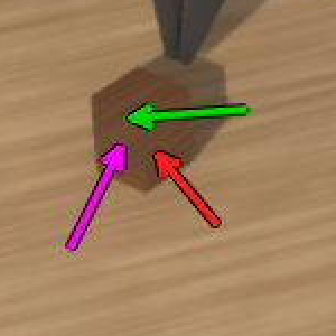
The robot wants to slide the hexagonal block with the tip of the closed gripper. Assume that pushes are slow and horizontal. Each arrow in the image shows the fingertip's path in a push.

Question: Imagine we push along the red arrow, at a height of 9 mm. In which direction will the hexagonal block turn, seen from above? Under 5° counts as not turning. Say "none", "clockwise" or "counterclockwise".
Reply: none
